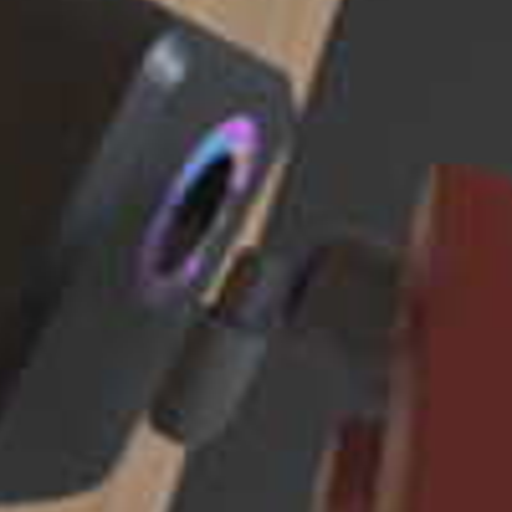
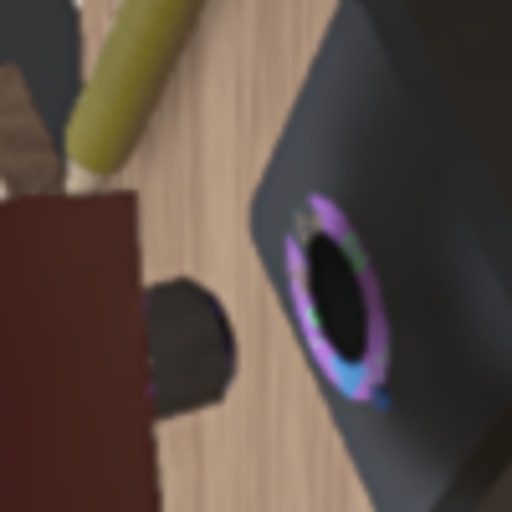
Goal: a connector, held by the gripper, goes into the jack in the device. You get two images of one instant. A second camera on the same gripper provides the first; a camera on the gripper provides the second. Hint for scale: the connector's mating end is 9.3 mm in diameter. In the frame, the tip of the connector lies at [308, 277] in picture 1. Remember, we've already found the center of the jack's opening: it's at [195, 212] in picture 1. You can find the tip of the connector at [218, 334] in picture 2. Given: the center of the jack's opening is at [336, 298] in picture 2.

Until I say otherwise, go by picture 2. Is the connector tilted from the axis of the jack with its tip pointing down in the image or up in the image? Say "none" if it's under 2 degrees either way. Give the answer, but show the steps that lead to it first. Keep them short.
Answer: Tip at [218, 334]
10 mm back along its center line: [85, 373]
If it were straight, that would be at [85, 373]
The difference has a component of 0.3 px up in the image
At about 14.65 px/mm, that's 0.3 / 14.65 = 0.0 mm
Its tail end leans asin(0.0 / 10) = 0° that way
Answer: none
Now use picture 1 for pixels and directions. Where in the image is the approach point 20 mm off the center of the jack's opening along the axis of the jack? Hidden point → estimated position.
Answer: [444, 351]
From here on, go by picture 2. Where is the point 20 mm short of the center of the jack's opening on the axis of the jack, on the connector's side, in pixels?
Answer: [74, 375]
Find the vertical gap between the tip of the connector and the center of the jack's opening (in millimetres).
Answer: 9.2
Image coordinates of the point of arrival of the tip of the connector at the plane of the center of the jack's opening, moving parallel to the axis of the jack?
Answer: [337, 300]
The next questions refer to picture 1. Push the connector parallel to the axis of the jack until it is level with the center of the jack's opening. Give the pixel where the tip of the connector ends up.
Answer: [194, 213]
